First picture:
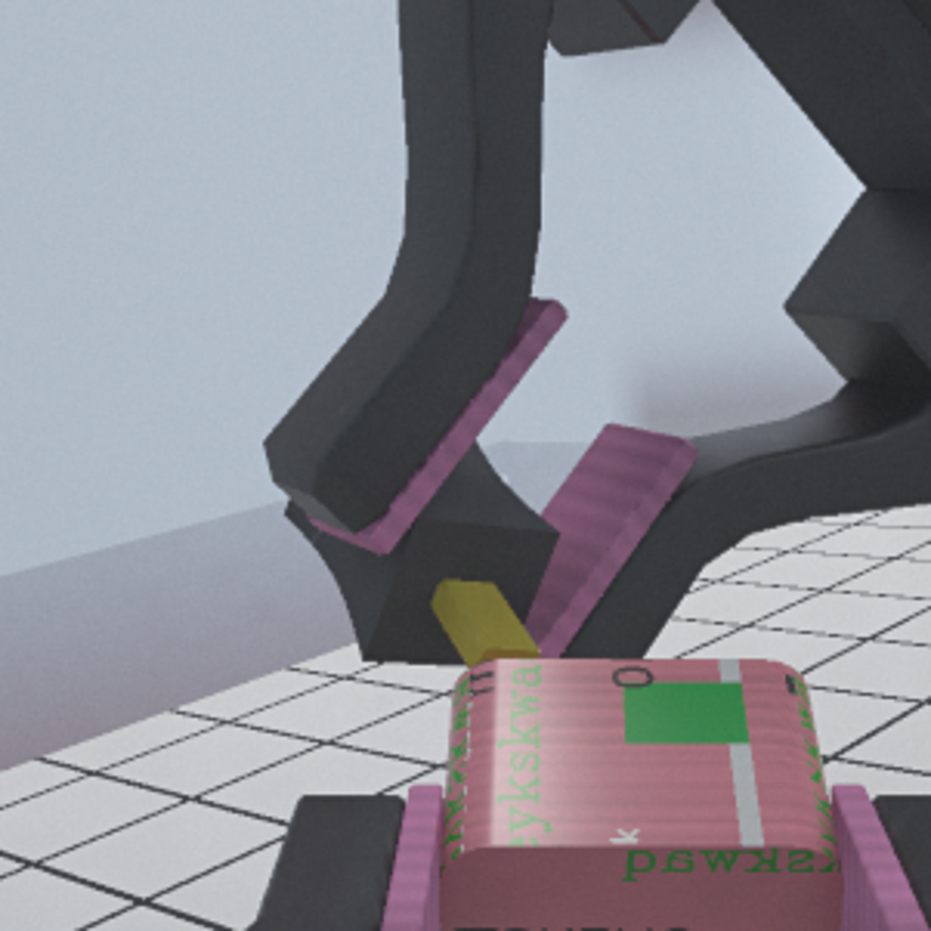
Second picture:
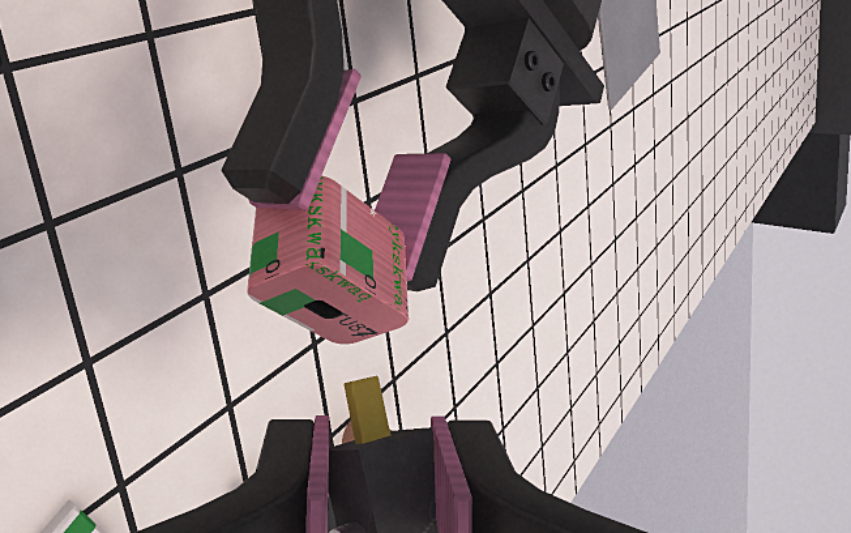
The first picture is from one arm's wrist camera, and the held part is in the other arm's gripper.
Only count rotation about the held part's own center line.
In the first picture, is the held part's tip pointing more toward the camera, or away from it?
Toward

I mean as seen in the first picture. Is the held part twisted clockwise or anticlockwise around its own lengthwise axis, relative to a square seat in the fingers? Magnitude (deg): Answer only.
30.3° anticlockwise

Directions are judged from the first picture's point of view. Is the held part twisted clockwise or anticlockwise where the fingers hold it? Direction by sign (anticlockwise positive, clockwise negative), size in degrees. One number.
30.3

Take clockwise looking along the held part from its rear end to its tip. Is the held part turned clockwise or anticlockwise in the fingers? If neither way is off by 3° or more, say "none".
Clockwise
